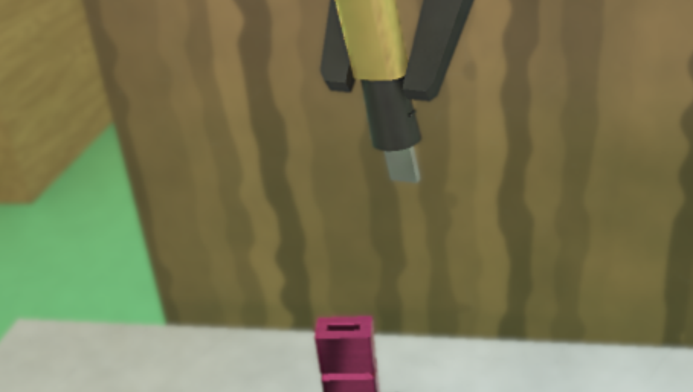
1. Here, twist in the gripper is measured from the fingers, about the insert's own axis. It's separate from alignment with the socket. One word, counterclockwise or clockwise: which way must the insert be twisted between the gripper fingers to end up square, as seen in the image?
counterclockwise
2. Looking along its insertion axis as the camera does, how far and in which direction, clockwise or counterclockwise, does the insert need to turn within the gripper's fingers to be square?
It needs to turn 13.6° counterclockwise in the fingers.
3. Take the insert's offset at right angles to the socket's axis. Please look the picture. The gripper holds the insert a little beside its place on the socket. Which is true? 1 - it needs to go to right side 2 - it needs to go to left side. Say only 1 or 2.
2
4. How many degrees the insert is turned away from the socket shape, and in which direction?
29.5° clockwise
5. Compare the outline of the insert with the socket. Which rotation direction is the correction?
Counterclockwise
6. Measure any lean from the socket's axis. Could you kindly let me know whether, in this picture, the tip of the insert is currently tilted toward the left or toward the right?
The tip is tilted toward the right.
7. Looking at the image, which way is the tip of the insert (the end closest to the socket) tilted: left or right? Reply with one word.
right
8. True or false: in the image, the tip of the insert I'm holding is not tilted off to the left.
True
